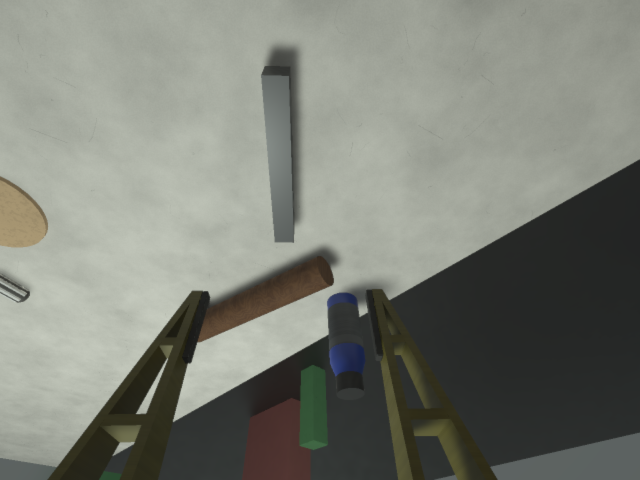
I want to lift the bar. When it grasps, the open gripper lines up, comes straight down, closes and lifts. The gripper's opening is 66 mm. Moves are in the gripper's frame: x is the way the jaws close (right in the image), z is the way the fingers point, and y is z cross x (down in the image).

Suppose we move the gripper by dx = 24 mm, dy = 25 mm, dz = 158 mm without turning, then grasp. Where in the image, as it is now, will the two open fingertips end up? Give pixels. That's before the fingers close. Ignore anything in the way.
(288, 163) and (366, 164)

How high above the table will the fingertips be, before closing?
6 mm

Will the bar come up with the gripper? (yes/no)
no

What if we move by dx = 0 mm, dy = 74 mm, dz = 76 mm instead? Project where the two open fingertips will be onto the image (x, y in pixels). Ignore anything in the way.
(254, 276) and (342, 275)

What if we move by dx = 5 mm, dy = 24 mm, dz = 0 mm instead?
(230, 325) and (369, 323)
